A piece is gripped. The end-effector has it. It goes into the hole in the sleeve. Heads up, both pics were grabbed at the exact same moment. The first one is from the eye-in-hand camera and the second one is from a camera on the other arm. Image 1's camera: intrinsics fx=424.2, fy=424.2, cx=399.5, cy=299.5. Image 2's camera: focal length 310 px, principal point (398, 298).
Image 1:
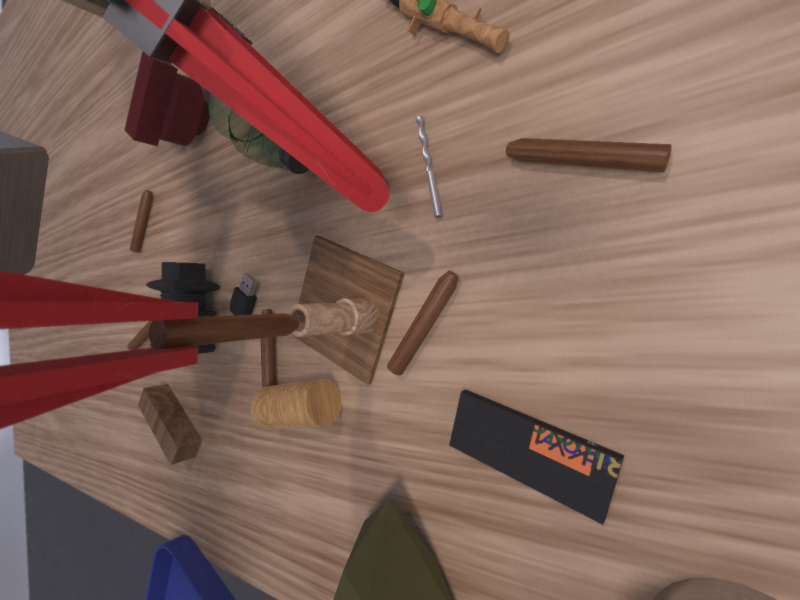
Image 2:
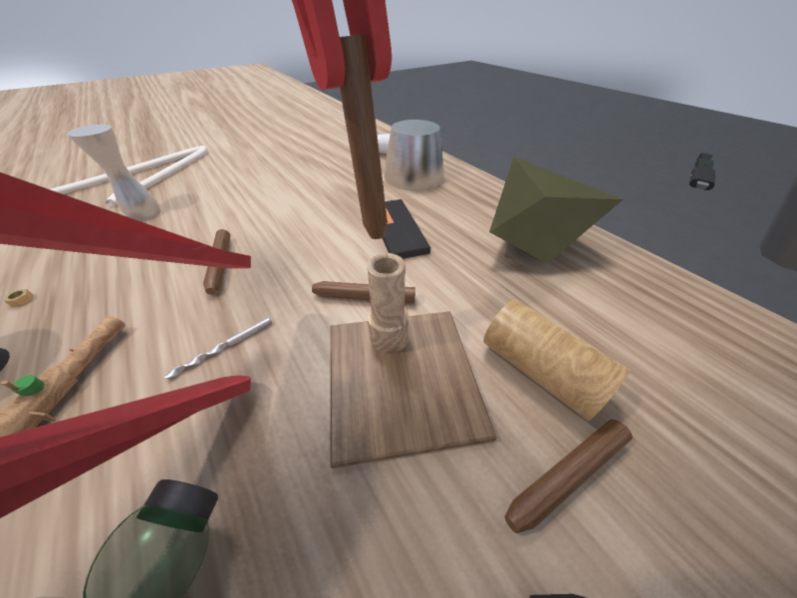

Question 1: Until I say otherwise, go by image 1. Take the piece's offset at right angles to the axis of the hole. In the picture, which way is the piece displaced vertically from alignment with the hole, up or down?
Down

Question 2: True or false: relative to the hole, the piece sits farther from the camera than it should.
False

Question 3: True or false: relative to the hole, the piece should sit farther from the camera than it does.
True

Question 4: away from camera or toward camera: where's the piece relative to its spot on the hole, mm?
toward camera, 7.9 mm

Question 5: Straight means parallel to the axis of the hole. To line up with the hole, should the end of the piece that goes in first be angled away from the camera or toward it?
toward
